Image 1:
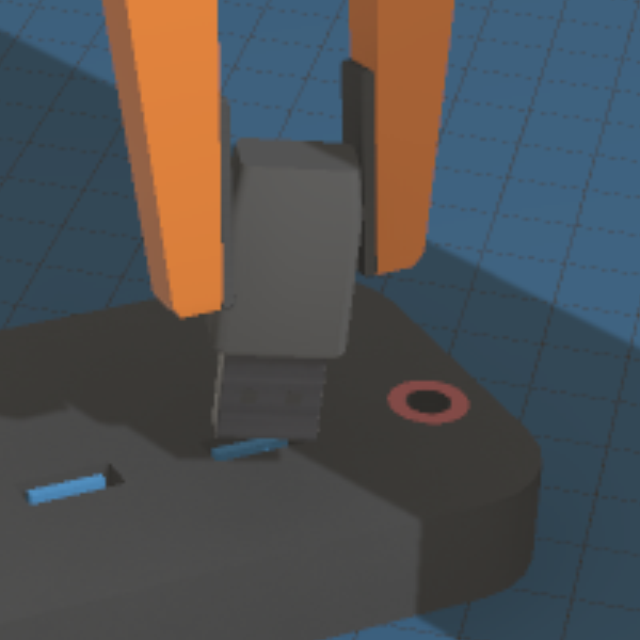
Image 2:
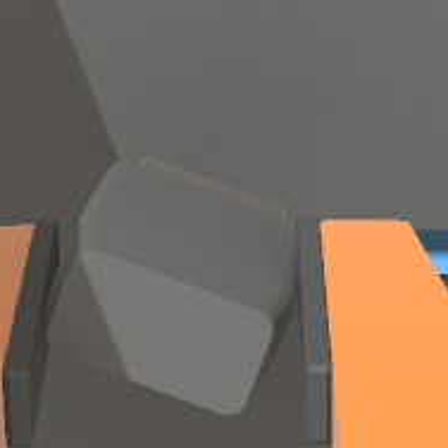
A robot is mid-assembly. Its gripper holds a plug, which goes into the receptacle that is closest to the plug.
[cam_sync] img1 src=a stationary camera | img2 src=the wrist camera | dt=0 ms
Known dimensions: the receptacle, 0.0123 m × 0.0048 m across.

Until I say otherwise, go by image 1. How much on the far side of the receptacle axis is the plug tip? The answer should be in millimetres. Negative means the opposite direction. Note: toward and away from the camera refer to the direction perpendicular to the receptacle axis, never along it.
-6

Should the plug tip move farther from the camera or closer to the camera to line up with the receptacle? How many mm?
6 mm farther

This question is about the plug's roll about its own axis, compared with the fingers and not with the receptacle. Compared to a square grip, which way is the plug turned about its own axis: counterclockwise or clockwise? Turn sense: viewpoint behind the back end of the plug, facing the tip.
clockwise

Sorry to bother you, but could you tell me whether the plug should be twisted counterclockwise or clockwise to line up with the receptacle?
Counterclockwise

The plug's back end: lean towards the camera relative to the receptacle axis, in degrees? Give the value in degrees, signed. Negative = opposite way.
-1

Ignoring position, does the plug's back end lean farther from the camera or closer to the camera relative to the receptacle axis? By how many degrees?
1° farther

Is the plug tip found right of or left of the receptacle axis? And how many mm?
1 mm right

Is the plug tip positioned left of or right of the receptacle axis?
right

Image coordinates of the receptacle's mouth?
(253, 441)

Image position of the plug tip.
(264, 429)

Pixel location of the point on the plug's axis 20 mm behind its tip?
(282, 278)

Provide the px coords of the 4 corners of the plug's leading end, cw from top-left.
(211, 418), (312, 421), (316, 441), (215, 437)

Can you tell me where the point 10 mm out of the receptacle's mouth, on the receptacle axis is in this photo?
(258, 368)

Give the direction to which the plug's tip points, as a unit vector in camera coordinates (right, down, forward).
[-0.11, 0.93, 0.34]

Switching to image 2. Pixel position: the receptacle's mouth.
(186, 261)

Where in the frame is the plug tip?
(207, 206)

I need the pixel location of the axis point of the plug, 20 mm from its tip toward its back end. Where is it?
(183, 269)

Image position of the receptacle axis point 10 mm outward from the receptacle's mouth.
(181, 293)

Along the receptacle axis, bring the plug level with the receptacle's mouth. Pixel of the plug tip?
(209, 190)

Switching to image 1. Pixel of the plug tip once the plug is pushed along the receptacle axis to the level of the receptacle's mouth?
(261, 470)

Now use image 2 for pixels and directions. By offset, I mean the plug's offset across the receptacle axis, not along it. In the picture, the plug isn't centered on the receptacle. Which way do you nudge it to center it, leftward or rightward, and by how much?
Leftward, 2 mm

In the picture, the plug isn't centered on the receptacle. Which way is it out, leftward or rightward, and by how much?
Rightward, 2 mm
